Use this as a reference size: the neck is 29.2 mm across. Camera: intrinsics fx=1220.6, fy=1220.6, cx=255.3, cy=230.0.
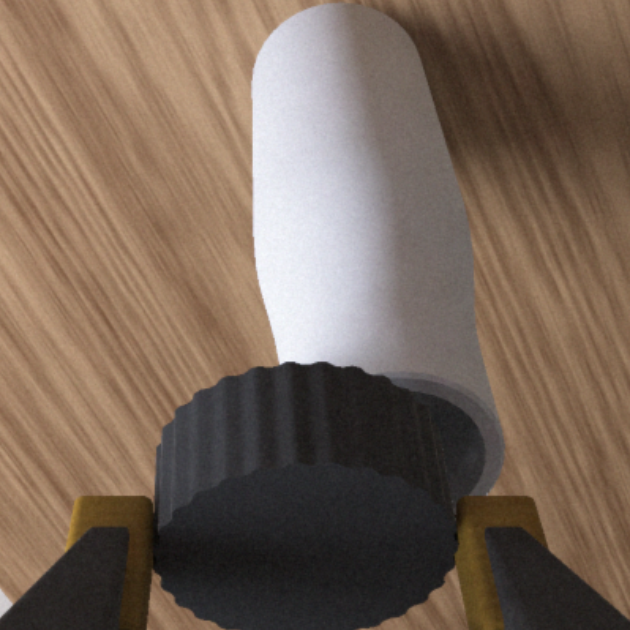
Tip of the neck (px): (394, 461)
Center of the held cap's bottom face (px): (298, 457)
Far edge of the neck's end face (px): (400, 537)
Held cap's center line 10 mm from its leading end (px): (303, 524)
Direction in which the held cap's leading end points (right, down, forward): [-0.03, -0.66, 0.75]
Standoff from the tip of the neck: 4.2 mm
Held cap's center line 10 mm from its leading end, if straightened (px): (301, 514)
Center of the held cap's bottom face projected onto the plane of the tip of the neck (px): (297, 435)

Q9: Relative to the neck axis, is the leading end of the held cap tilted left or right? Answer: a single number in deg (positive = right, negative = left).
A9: 0

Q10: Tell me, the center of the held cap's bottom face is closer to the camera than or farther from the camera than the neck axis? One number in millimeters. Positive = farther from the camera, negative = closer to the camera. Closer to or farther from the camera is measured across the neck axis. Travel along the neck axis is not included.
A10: -6.0

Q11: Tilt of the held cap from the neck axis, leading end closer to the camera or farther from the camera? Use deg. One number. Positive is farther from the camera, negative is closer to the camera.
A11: -10
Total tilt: 10°
